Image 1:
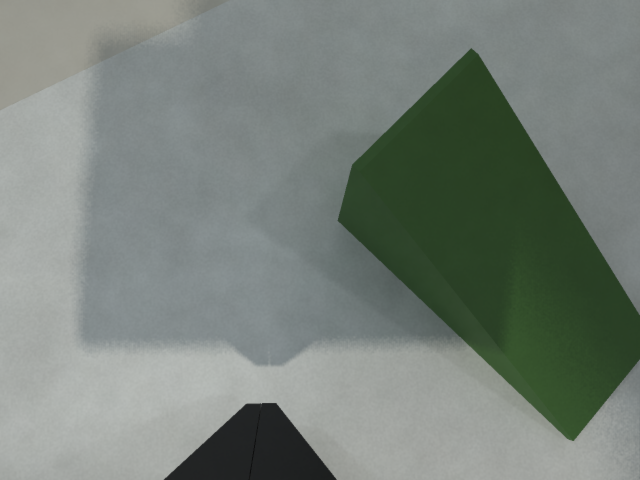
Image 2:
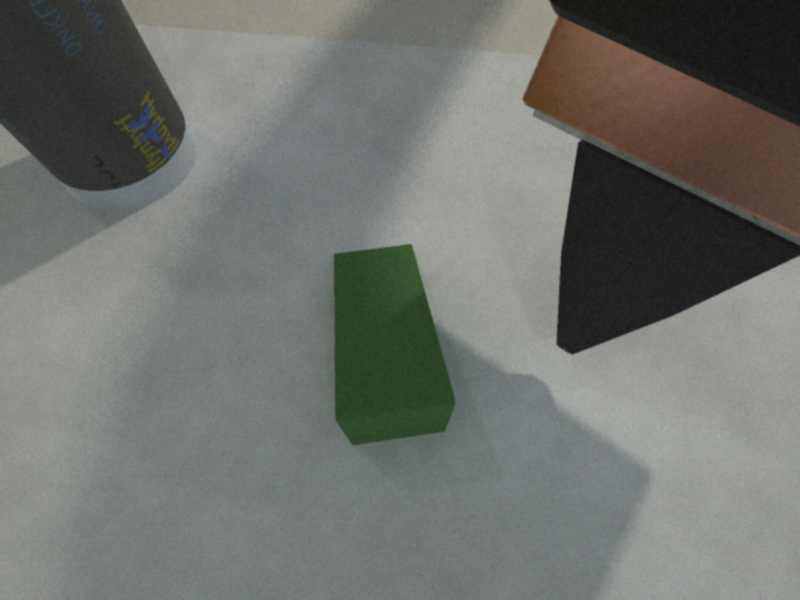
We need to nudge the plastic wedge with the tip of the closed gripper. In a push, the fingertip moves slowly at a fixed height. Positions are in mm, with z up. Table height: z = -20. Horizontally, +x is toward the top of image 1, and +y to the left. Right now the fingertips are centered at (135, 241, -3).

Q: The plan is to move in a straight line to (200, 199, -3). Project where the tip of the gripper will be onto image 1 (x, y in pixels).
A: (432, 148)

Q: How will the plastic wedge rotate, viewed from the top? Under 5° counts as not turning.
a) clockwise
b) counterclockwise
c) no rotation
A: a

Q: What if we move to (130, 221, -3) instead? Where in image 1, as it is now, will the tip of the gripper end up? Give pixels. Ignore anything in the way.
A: (349, 436)

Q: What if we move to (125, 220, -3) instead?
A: (352, 459)

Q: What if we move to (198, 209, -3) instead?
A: (392, 154)
